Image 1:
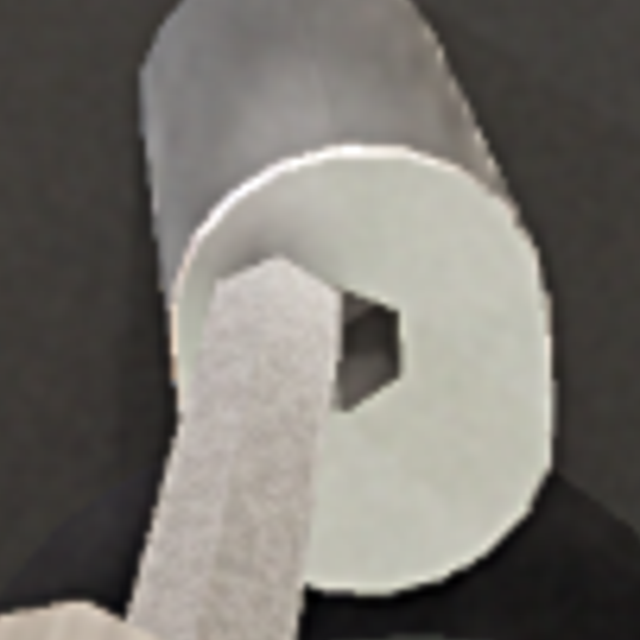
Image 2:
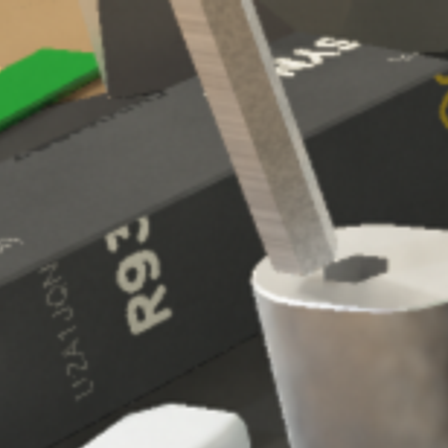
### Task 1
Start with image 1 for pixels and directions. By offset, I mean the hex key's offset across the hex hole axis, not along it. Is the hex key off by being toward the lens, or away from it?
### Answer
Toward the lens, 4.3 mm.
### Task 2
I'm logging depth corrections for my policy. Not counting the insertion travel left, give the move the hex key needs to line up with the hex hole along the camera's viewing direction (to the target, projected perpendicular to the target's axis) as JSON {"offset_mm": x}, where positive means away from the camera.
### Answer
{"offset_mm": 4.3}
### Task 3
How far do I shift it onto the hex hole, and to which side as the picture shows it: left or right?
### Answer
3.1 mm to the right
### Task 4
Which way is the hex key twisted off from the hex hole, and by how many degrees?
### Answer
Clockwise, 7.2°
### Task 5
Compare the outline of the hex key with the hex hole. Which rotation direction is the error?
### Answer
Clockwise
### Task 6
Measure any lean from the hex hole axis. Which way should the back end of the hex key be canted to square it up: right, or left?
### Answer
It should be canted right.
